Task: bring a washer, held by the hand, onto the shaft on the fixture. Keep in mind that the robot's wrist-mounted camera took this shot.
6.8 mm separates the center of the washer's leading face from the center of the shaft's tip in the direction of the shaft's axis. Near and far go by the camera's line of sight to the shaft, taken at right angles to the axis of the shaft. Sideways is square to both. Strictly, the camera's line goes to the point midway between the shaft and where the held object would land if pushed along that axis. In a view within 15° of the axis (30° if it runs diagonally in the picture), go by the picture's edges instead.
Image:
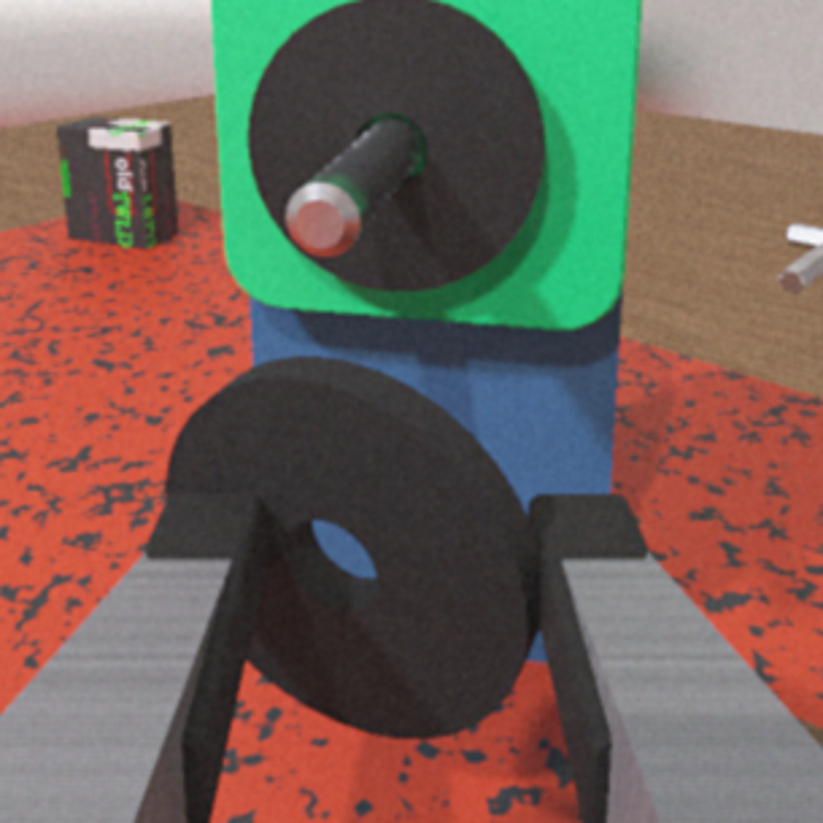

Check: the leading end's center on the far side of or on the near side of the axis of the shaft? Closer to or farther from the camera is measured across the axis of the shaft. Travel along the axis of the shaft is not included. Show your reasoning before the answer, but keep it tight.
Leading end at (355, 534), shaft at (319, 224)
Gap along the axis ≈ 6.8 mm
Pushed straight on, it lands at (370, 498)
Its miss has a component of 207.7 px to the far side
Scale that way ≈ 8.23 px/mm
Offset = 207.7 / 8.23 = 25.2 mm
So: Far side
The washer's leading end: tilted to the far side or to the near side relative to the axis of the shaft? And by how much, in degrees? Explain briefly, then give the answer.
If it were straight, the washer would be seen about 38° from end-on
It's seen about 48° from end-on
Its tail end leans 48 - 38 = 10° to the far side, so its leading end points to the near side
So: Near side, 10°
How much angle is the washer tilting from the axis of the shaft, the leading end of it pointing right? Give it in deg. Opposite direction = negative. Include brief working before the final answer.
Leading end at (355, 534)
10 mm back along its center line: (305, 597)
If it were straight, that would be at (329, 598)
The difference has a component of 20.1 px left
At about 10.56 px/mm, that's 20.1 / 10.56 = 1.9 mm
Its tail end leans asin(1.9 / 10) = 11° that way, so its leading end points right
So: 11
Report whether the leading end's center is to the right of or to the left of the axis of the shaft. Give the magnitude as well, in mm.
Right, 19.7 mm
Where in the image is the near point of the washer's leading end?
(438, 402)
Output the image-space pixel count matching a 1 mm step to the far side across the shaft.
8.9
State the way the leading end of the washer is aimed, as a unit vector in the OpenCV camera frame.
[0.45, -0.31, 0.84]
